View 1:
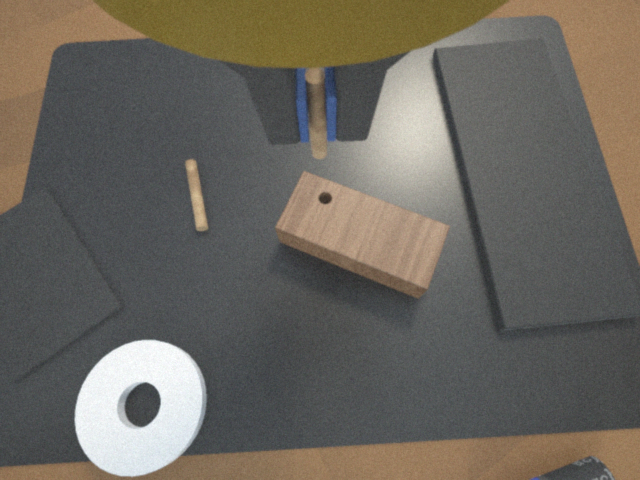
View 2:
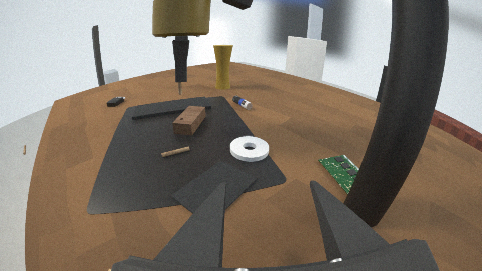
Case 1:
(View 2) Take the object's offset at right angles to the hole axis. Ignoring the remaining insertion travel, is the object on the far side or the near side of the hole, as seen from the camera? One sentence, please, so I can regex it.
It is on the near side.

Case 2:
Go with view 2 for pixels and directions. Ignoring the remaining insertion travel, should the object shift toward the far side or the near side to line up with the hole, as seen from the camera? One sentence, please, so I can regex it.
It should shift toward the far side.

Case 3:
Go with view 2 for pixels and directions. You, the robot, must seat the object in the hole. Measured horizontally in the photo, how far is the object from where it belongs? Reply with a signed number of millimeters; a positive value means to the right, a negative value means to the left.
+2 mm

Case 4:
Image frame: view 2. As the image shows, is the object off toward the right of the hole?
Yes
